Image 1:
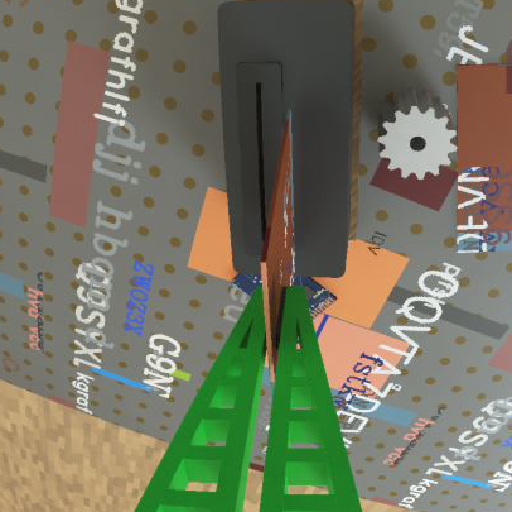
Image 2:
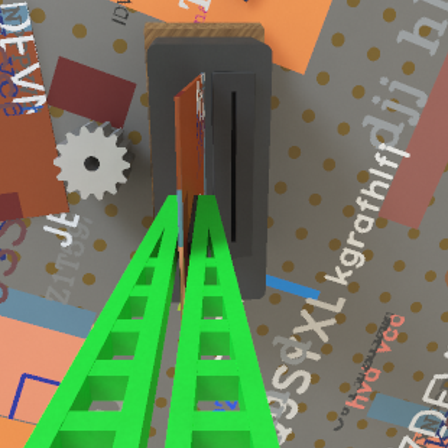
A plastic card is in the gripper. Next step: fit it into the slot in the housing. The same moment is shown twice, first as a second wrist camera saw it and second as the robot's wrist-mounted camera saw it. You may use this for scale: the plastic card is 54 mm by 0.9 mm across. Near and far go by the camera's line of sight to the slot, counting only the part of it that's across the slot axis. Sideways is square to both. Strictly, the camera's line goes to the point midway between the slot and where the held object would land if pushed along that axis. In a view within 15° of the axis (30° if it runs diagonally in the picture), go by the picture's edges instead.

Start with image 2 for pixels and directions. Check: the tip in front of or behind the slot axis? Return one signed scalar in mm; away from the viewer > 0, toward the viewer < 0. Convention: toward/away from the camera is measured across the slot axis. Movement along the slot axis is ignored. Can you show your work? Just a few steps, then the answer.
Image 2: tip at [203, 155], slot at [233, 171]
Image 1: tip at [291, 189], slot at [261, 165]
Let g be the gap along the axis, d the offset away from image 2's camera, and s the offset to the right in image 2
s ≈ -8.6 mm
In image 2 it looks -8.0 mm out along the axis: 0.31 g + 0.95 d + 0.07 s = -8.0
In image 1 it looks 1.4 mm out along the axis: 0.36 g - 0.66 d + 0.66 s = 1.4
Solving: g = 3.4 mm, d = -8.9 mm
=> -8.9
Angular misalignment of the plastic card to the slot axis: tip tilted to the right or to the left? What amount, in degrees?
right, 4 degrees
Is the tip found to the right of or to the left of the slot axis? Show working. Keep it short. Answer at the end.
Tip at [203, 155], slot at [233, 171]
Gap along the axis ≈ 3.4 mm
Pushed straight in, it lands at [203, 152]
Its miss has a component of 25.0 px to the left
Scale that way ≈ 2.89 px/mm
Offset = 25.0 / 2.89 = 8.7 mm
=> left
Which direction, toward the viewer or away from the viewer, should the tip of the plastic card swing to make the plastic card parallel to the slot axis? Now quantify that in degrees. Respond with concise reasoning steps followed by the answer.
If it were straight, the plastic card would be seen about 16° from end-on
It's seen about 11° from end-on
Its rear end leans 16 - 11 = 5° toward the viewer, so its tip points away from the viewer
=> toward, 5 degrees
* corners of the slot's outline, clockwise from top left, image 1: [255, 85], [260, 85], [266, 238], [262, 238]
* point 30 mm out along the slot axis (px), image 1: [240, 199]
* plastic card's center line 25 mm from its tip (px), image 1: [287, 226]
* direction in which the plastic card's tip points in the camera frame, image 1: [0.00, -0.59, 0.81]
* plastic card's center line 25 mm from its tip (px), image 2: [199, 172]
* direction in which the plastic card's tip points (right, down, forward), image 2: [0.00, -0.28, 0.96]
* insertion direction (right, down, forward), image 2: [-0.09, -0.35, 0.93]
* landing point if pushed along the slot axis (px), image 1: [293, 185]
